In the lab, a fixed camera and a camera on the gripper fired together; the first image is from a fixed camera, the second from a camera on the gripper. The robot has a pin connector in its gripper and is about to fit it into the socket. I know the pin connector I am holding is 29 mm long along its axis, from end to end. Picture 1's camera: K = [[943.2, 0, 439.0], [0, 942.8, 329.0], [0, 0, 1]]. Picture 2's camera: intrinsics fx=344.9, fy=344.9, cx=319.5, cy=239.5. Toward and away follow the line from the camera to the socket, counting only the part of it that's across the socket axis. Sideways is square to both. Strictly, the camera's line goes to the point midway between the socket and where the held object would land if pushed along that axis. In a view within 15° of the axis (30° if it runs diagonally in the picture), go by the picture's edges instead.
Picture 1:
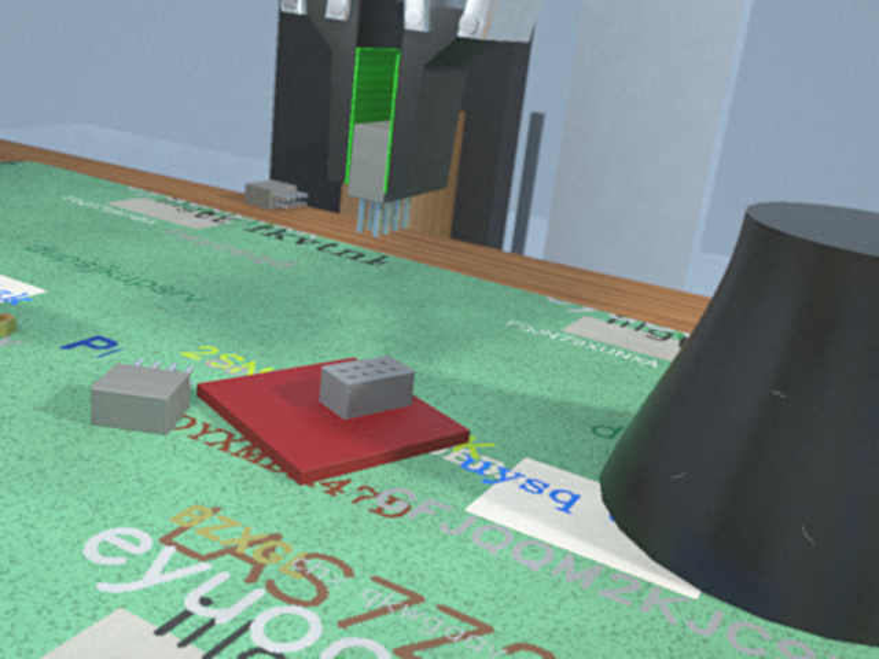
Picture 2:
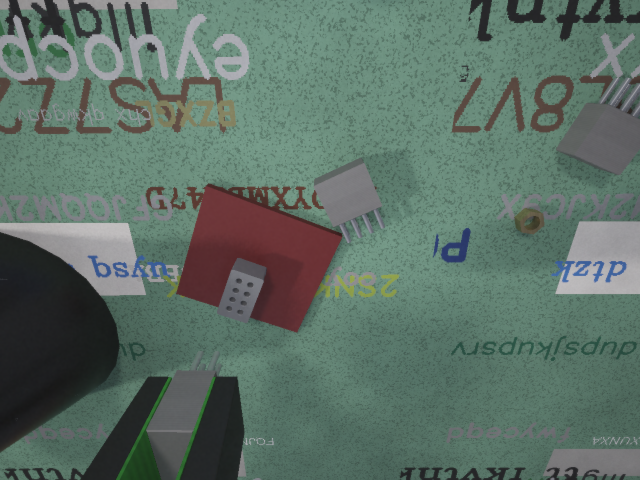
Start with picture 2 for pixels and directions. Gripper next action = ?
Turn the pin connector 22° clockwise, as seen from its rear end. Then guide it straight in.
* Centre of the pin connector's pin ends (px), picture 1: (382, 229)
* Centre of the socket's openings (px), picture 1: (369, 369)
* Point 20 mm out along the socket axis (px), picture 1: (375, 305)
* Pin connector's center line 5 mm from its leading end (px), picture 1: (384, 212)
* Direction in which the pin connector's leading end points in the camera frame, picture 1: [-0.12, 0.93, 0.34]
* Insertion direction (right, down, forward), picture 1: [-0.12, 0.94, 0.33]
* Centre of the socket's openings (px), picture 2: (239, 297)
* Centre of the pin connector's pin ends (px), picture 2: (212, 371)
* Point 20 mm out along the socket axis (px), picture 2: (228, 327)
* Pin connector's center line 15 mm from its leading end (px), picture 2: (196, 411)
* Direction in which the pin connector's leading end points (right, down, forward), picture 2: [0.01, -0.41, 0.91]
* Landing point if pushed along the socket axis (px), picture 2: (239, 297)
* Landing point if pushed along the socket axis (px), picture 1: (369, 369)
